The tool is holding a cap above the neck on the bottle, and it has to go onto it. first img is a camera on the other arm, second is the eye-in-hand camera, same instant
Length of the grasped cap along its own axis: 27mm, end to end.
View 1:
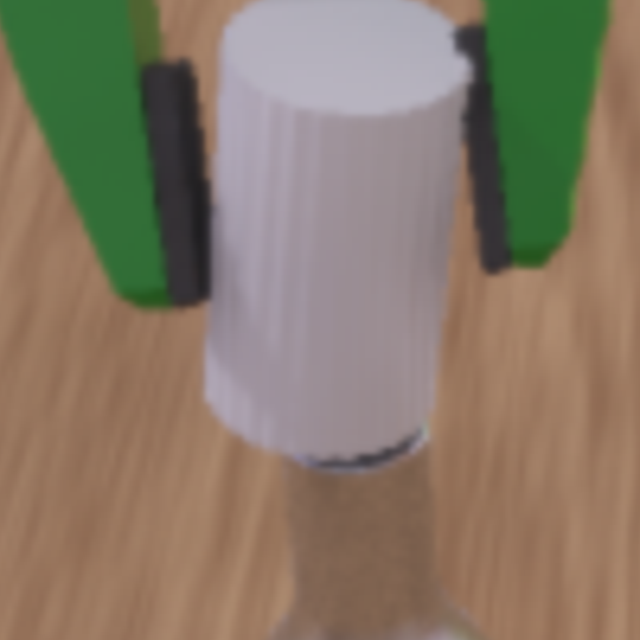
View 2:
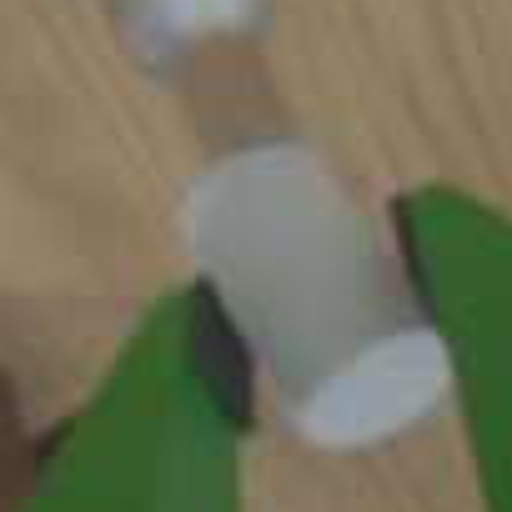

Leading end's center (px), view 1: (319,388)
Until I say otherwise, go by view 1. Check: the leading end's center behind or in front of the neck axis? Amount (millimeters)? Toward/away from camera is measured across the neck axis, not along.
0.2 mm behind
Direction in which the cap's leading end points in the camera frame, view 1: [-0.08, 0.77, 0.63]
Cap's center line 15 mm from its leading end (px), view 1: (334,204)
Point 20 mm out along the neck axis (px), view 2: (329,318)
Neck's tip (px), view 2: (262,169)
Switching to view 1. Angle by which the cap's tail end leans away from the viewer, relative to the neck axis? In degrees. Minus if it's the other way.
-1.0
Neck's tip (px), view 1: (353,423)
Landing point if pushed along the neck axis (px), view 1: (322,424)
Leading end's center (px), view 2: (252,200)
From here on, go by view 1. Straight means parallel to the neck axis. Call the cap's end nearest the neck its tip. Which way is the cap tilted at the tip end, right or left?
Left
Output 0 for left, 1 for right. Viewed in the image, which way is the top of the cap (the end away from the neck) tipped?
1
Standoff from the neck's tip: 3.0 mm
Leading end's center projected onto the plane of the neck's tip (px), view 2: (243,179)
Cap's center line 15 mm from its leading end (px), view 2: (320,302)
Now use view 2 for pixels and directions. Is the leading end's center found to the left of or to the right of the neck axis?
Left
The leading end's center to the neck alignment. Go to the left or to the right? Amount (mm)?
2.1 mm right
